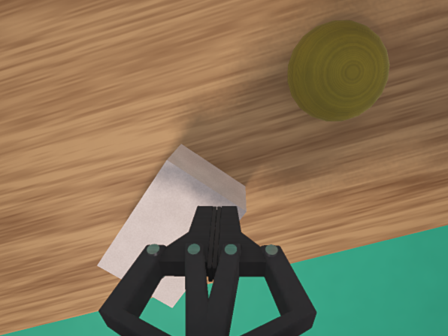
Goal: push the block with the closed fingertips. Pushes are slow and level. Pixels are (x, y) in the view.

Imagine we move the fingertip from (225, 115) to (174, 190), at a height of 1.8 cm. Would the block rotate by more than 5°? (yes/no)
yes
